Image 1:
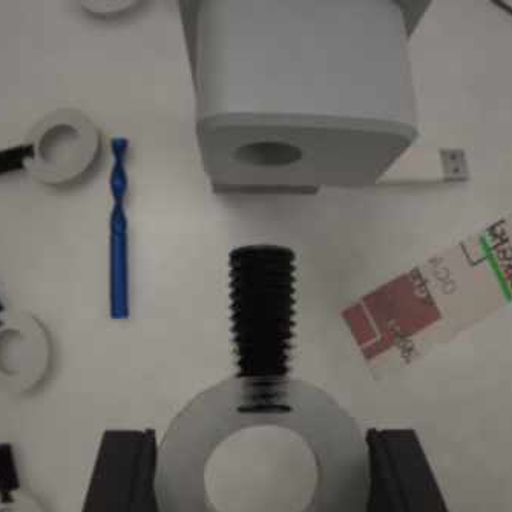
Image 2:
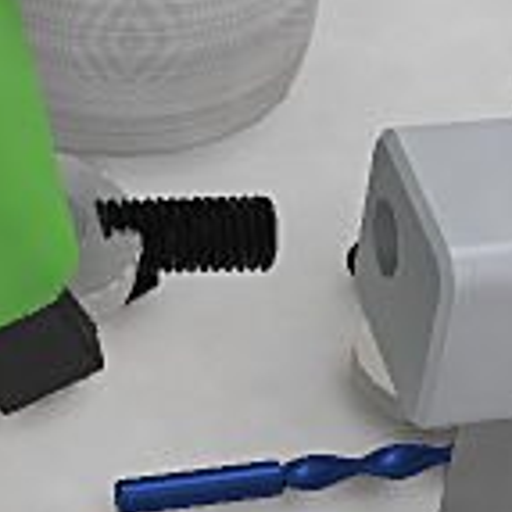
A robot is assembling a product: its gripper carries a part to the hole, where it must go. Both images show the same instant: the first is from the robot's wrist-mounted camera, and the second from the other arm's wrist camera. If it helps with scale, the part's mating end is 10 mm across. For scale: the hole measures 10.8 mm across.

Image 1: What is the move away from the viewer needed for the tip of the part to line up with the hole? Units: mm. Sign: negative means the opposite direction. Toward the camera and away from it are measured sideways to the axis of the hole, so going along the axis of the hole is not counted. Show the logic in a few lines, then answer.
Image 1: tip at (261, 252), hole at (267, 154)
Image 2: tip at (267, 233), hole at (385, 237)
Let g be the gap along the axis, d the offset away from image 1's camera, and s the offset to the right in image 1
s ≈ -1.0 mm
In image 1 it looks 14.2 mm out along the axis: 0.94 g + 0.35 d = 14.2
In image 2 it looks -2.0 mm across the axis (down is positive): 0.78 d + 0.63 s = -2.0
Solving: g = 15.8 mm, d = -1.8 mm
=> 1.8

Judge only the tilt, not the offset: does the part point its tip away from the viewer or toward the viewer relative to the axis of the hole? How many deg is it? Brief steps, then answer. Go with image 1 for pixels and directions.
Tip at (261, 252)
30 mm back along its center line: (262, 461)
If it were straight, that would be at (260, 457)
The difference has a component of 4.8 px toward the viewer
At about 1.82 px/mm, that's 4.8 / 1.82 = 2.6 mm
Its back end leans asin(2.6 / 30) = 5° that way, so its tip points away from the viewer
=> Away, 5 degrees

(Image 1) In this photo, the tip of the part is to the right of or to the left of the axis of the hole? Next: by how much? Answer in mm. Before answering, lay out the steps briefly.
Tip at (261, 252), hole at (267, 154)
Gap along the axis ≈ 15.8 mm
Pushed straight in, it lands at (260, 151)
Its miss has a component of 6.9 px to the left
Scale that way ≈ 6.65 px/mm
Offset = 6.9 / 6.65 = 1.0 mm
=> Left, 1.0 mm
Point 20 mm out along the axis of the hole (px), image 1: (269, 282)
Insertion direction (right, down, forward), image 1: [0.00, -1.00, -0.09]
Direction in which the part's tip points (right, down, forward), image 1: [0.00, -1.00, -0.01]
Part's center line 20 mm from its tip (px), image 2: (116, 236)
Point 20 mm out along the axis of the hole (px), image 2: (236, 251)
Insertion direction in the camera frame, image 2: [0.98, -0.10, 0.17]
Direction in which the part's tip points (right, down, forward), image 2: [0.97, -0.04, 0.24]
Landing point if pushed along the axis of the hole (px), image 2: (384, 222)

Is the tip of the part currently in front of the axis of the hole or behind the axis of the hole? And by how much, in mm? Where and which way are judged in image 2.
In front, 0.2 mm
